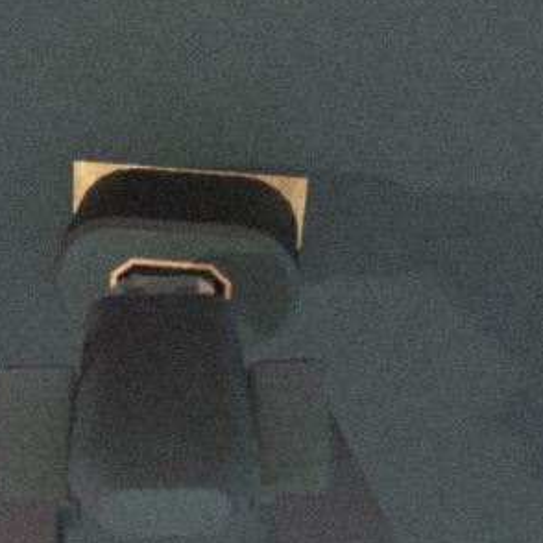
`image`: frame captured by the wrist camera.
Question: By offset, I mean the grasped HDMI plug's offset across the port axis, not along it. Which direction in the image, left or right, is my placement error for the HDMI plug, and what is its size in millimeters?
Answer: Left, 1.0 mm

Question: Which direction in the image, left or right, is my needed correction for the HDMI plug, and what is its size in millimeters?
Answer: Right, 1.0 mm

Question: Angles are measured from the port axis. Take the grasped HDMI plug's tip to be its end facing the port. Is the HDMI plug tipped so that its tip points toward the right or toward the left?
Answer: Its tip points toward the left.

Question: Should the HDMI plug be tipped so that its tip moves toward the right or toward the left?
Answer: Its tip should move toward the right.

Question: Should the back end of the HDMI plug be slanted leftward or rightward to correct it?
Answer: It should be slanted leftward.

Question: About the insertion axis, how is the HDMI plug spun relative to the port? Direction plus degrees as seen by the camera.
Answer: CCW 4°
